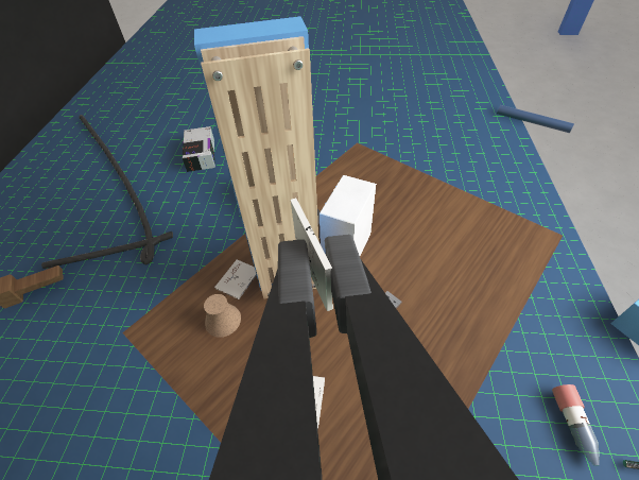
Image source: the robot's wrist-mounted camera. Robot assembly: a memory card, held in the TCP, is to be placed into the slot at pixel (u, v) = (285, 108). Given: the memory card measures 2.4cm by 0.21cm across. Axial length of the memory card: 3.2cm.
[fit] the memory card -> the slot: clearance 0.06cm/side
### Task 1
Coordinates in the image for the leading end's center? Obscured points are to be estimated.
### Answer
(296, 222)

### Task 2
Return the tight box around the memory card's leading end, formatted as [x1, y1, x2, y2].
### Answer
[290, 197, 301, 243]

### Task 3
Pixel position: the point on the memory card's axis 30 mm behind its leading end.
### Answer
(326, 286)

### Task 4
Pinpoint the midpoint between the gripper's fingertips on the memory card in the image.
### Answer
(316, 253)

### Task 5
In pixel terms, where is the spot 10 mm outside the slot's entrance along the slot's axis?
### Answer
(289, 119)

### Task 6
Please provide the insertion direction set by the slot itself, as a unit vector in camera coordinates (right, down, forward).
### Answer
[-0.21, -0.73, 0.66]

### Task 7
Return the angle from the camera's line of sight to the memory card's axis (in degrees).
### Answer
48.3 degrees

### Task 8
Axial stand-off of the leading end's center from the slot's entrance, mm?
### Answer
66.9 mm

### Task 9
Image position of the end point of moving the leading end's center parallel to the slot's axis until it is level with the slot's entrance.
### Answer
(271, 122)

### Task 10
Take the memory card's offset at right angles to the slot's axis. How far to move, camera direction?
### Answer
5.4 mm toward the camera.

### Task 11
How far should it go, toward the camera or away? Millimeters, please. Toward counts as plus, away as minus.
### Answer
+5.4 mm

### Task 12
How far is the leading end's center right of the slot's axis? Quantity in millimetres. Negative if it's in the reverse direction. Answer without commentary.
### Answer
-8.3

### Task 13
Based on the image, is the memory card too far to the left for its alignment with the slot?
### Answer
Yes

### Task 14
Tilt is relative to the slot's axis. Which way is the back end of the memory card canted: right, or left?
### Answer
It's canted right.

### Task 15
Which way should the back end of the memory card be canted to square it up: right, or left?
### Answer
It should be canted left.
